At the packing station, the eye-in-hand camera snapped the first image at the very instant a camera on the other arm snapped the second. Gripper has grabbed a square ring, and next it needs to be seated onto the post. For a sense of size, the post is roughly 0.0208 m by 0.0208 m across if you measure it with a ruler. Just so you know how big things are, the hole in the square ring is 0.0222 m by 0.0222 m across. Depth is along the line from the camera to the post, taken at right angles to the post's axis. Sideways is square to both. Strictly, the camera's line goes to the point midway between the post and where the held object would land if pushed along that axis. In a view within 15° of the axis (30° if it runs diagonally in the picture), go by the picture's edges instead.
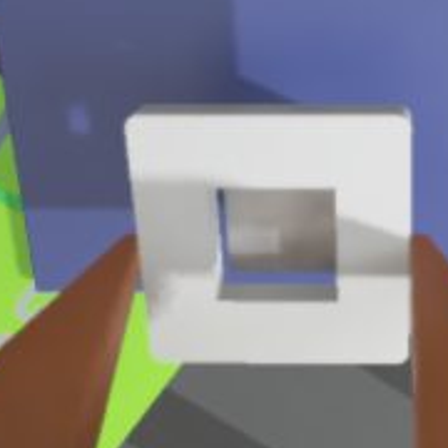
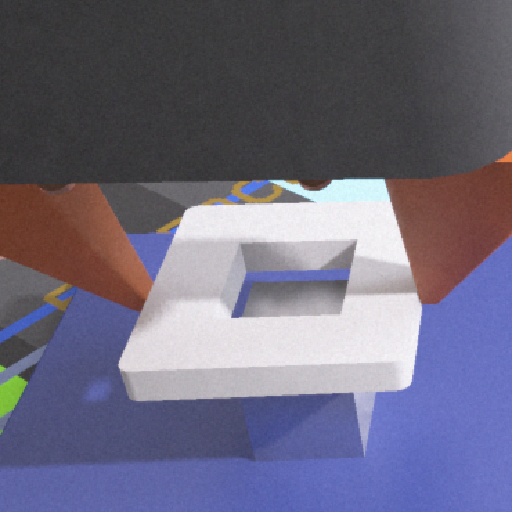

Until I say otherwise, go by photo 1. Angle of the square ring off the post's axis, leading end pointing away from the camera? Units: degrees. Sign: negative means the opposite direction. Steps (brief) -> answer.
If it were straight, the square ring would be seen about 25° from end-on
It's seen about 25° from end-on
Its tail end leans 25 - 25 = 0°
So: 0
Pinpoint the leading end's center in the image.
(279, 229)
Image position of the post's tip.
(282, 221)
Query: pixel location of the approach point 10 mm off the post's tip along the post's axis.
(275, 244)
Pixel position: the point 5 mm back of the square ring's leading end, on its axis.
(275, 241)
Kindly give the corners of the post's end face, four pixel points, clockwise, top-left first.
(222, 169), (336, 169), (339, 272), (230, 271)
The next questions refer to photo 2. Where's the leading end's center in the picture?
(294, 306)
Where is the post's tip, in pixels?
(298, 315)
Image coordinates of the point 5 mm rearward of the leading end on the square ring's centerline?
(290, 286)
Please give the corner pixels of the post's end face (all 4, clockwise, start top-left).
(253, 282), (361, 279), (346, 350), (229, 354)
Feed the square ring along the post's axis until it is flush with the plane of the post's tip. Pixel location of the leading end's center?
(296, 316)
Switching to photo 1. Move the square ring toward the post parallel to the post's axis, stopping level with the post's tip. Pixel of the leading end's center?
(280, 224)
